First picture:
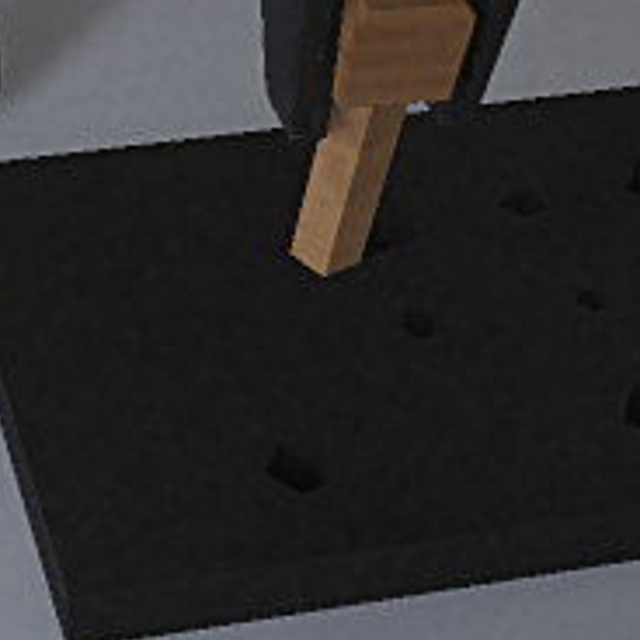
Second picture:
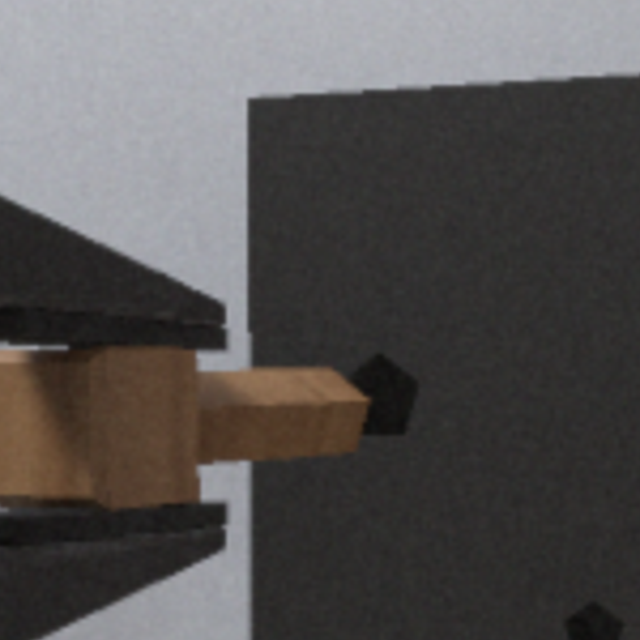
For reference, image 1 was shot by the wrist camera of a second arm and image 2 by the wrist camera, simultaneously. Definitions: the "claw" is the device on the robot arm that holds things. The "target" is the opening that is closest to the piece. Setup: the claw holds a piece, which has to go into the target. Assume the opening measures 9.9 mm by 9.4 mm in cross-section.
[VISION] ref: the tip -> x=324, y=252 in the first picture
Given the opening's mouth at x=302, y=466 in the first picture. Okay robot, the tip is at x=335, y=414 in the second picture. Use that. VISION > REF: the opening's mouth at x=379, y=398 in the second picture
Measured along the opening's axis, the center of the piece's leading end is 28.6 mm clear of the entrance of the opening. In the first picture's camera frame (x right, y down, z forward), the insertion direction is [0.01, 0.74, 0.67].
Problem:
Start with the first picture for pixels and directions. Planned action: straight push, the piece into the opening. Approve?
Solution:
Not yet. Swing the piece's rear end 5.7° to the left and 8.8° away from the viewer, pivoting on its tip. Shift the piece 0.9 mm to the right and 7.4 mm toward the viewer. Then guide it straight in.
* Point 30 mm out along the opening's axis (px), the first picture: x=327, y=280
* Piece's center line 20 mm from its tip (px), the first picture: x=358, y=129
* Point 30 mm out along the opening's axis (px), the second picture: x=261, y=393
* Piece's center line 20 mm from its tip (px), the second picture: x=206, y=421
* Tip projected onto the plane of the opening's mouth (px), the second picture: x=439, y=416
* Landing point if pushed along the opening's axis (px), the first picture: x=300, y=428
